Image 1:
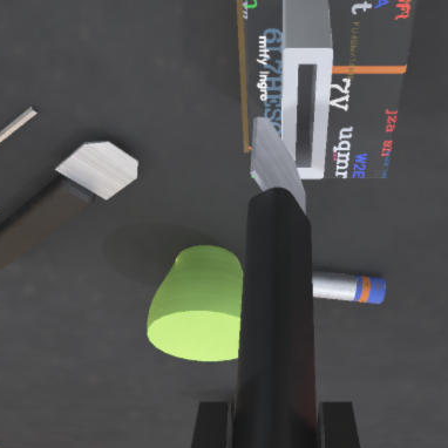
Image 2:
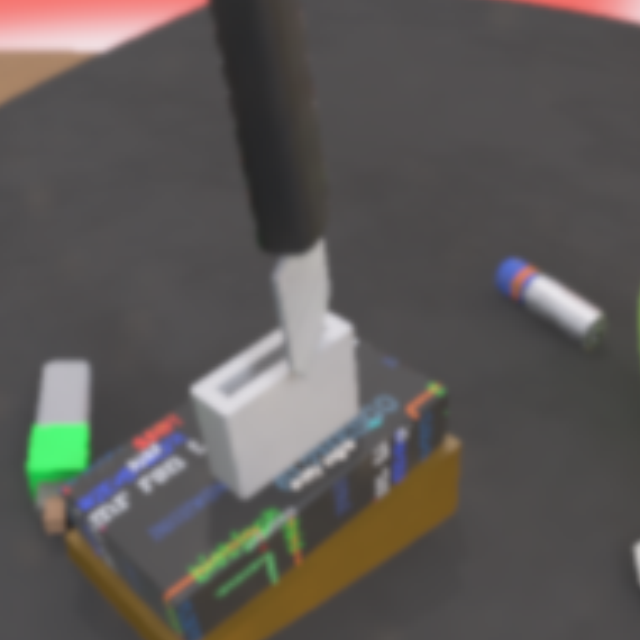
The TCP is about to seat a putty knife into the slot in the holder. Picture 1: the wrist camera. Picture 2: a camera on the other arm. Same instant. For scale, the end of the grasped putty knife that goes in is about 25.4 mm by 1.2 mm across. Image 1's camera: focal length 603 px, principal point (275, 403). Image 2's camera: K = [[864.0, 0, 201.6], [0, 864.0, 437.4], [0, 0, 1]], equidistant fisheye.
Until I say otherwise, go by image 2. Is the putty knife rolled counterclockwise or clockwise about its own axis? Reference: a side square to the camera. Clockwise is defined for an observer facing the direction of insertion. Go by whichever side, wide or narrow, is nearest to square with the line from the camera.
Clockwise

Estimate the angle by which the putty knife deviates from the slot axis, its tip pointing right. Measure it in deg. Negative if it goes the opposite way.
1.1

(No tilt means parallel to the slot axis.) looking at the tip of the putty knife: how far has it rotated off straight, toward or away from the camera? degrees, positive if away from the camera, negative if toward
+2.0°

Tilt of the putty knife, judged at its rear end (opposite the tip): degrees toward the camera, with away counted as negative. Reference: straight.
2.0°

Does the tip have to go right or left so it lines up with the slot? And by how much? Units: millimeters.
8.4 mm left

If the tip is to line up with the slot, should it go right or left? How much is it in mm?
8.4 mm left

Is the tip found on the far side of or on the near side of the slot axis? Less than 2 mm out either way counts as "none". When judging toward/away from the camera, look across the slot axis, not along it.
none

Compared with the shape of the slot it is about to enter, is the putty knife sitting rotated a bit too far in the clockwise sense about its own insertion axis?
No

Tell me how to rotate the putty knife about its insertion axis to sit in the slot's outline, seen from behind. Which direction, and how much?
Clockwise, 29.8 degrees
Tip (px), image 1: (281, 140)
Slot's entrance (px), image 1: (305, 119)
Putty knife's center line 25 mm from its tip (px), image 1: (280, 199)
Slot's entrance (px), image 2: (273, 357)
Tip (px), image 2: (313, 354)
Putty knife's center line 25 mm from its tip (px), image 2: (299, 258)
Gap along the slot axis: 0.4 mm
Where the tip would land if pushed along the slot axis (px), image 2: (313, 356)
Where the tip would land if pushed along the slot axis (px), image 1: (281, 139)

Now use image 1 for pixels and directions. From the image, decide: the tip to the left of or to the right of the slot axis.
Left

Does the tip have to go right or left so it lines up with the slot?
Right
